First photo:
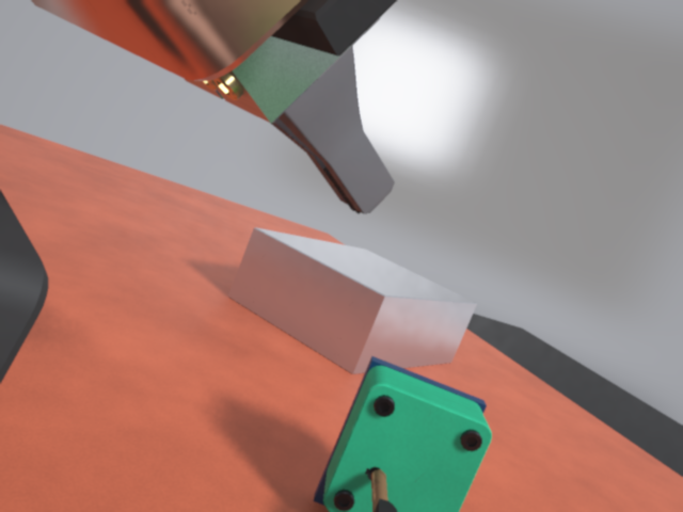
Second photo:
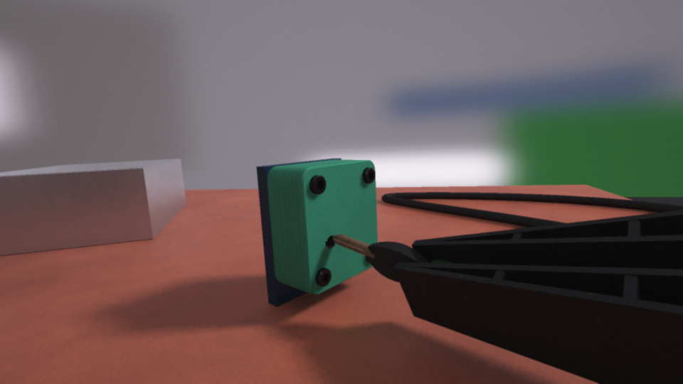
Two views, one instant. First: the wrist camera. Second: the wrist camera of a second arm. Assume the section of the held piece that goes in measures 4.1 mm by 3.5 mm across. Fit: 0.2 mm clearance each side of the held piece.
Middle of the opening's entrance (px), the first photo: [374, 474]
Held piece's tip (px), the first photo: [379, 471]
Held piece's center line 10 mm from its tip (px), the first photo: [380, 496]
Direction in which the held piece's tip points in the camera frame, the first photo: [0.02, -0.34, 0.94]
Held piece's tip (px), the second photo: [334, 237]
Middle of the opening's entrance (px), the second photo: [331, 242]
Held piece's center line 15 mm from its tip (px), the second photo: [373, 252]
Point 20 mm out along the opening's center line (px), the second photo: [381, 253]
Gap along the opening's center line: 1 mm
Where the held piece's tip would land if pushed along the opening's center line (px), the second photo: [332, 236]
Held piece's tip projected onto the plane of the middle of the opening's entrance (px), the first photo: [379, 470]
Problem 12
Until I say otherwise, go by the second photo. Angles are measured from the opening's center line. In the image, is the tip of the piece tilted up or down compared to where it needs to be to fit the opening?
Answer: up
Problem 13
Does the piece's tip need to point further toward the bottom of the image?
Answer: Yes
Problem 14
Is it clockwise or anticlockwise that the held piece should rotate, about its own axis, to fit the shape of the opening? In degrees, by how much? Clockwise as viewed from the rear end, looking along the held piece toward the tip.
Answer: 2° clockwise
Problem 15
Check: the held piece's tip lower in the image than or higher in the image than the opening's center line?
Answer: Higher
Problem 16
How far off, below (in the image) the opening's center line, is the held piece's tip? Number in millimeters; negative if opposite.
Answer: -2
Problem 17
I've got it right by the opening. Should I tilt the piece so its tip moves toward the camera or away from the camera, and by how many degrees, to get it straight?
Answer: Tip away from the camera, 10°
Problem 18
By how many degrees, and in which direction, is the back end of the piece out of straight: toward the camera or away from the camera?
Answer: 10°, away from the camera
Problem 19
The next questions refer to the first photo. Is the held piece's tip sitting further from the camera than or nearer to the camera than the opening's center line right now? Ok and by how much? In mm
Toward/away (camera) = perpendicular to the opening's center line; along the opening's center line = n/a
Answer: 1 mm nearer
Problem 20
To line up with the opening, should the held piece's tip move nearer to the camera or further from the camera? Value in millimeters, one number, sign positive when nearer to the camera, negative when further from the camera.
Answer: -1
